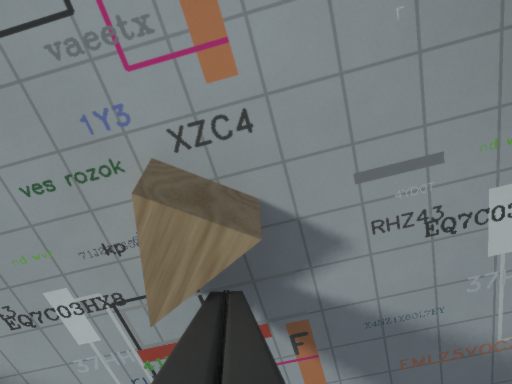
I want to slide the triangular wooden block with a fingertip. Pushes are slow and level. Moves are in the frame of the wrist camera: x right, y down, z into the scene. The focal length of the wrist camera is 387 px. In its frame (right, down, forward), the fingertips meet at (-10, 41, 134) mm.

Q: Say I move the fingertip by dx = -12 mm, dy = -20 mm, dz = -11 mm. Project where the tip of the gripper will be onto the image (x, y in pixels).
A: (188, 256)

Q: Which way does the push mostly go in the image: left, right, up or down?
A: up

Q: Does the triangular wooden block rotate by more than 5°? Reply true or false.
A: true

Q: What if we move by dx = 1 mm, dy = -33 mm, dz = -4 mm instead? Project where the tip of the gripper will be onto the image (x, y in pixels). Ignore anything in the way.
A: (231, 214)
